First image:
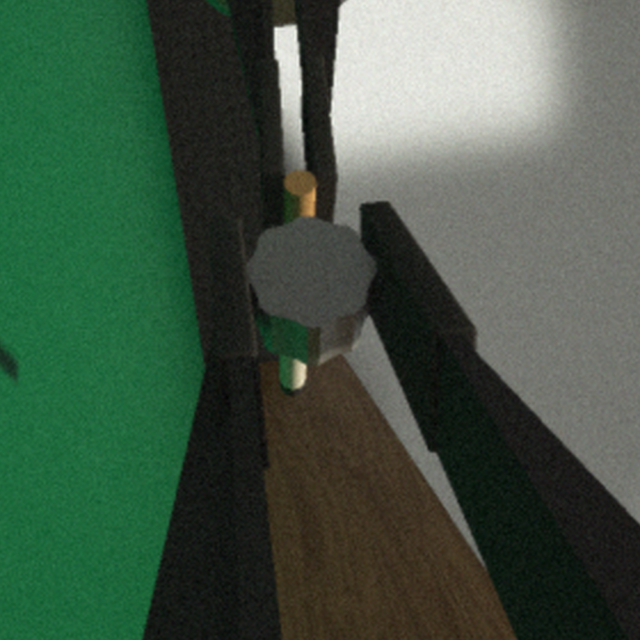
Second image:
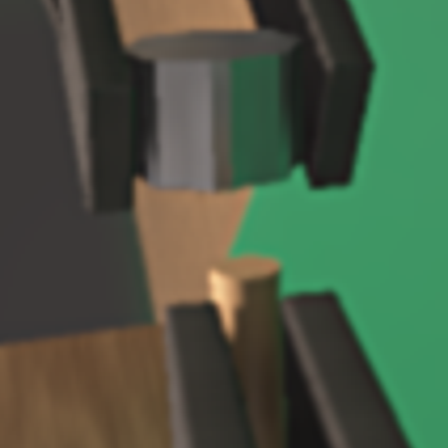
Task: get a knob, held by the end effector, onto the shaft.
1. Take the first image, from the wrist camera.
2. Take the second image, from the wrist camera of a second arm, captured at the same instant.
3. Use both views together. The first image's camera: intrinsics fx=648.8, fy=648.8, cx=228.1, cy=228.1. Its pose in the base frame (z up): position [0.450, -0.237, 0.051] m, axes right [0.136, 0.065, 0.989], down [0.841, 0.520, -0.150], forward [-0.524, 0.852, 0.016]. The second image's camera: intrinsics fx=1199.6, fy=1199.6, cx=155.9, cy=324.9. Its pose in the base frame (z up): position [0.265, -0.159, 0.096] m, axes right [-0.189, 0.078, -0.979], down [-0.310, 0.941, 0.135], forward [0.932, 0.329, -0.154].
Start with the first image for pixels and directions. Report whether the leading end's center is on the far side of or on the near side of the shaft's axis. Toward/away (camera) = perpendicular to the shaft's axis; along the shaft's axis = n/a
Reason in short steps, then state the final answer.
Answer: The first image: leading end at (309, 311), shaft at (300, 182)
The second image: leading end at (214, 168), shaft at (245, 267)
Let g be the gap along the axis, d the offset away from the first image's camera, and s the offset to the right in the first image
s ≈ 3.2 mm
In the first image it looks -23.1 mm out along the axis: 0.61 g + 0.8 d - 0.02 s = -23.1
In the second image it looks 12.0 mm out along the axis: 0.95 g - 0.32 d = 12.0
Solving: g = 2.3 mm, d = -30.6 mm
So: Near side

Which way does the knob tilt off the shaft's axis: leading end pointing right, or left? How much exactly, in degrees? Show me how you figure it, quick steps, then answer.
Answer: Leading end at (309, 311)
10 mm back along its center line: (309, 283)
If it were straight, that would be at (311, 285)
The difference has a component of 1.8 px left
At about 6.02 px/mm, that's 1.8 / 6.02 = 0.3 mm
Its back end leans asin(0.3 / 10) = 2° that way, so its leading end points right
So: 2 degrees right

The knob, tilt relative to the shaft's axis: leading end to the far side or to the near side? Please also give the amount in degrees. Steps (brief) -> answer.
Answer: Leading end at (309, 311)
10 mm back along its center line: (309, 283)
If it were straight, that would be at (311, 285)
The difference has a component of 1.7 px to the far side
At about 5.26 px/mm, that's 1.7 / 5.26 = 0.3 mm
Its back end leans asin(0.3 / 10) = 2° that way, so its leading end points to the near side
So: 2 degrees to the near side
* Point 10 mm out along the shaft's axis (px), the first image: (301, 151)
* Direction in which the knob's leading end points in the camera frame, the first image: [0.09, 0.58, 0.81]
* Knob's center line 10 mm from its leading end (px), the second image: (211, 85)
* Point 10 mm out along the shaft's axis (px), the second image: (240, 165)
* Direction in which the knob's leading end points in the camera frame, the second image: [0.05, 0.92, 0.39]
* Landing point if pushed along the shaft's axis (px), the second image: (215, 187)
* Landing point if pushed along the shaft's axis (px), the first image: (309, 317)

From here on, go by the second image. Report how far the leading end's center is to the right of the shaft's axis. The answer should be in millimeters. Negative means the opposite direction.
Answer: -2.8

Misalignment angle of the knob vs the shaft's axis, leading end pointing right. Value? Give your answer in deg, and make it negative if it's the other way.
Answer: -2

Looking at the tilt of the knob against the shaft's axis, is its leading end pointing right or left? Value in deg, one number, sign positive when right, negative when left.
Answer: -2
